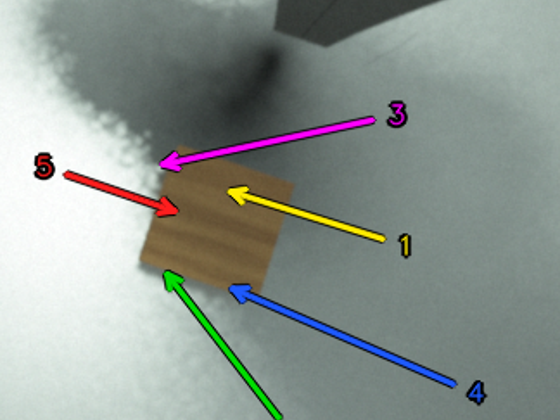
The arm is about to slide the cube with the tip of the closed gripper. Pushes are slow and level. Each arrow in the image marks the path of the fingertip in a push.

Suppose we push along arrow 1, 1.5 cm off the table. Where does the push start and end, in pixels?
From (382, 238) to (230, 191)

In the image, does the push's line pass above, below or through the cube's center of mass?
Above it

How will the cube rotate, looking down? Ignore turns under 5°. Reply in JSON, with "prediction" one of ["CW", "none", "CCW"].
{"prediction": "CCW"}
